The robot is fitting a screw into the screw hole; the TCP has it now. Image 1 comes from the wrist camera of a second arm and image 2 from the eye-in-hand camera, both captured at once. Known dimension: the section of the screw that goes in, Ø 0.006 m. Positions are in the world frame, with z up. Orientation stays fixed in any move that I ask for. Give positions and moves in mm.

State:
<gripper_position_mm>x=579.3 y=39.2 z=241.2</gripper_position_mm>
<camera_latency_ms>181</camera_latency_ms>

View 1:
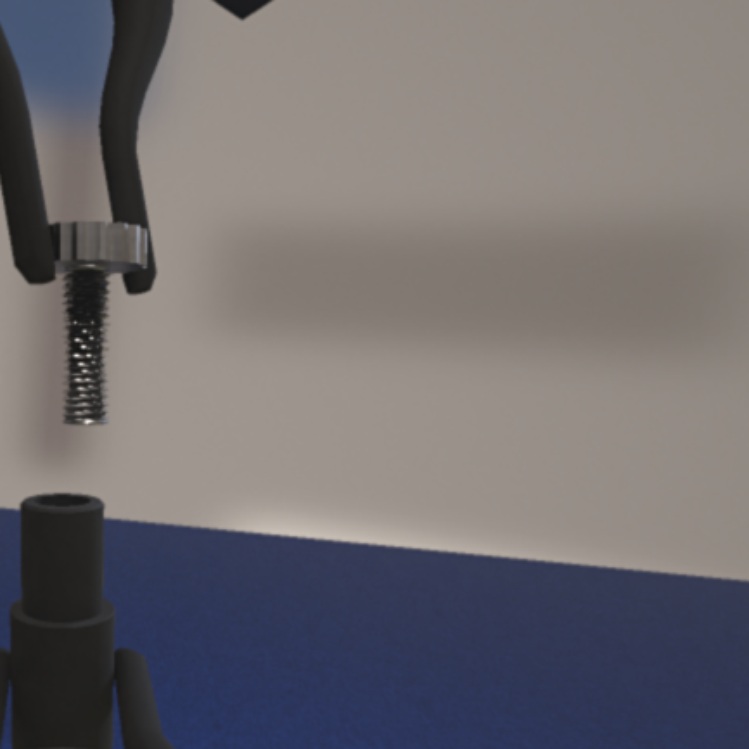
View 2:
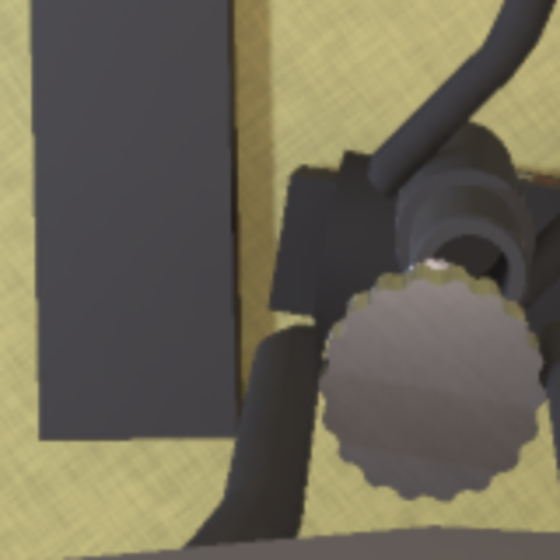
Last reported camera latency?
181 ms
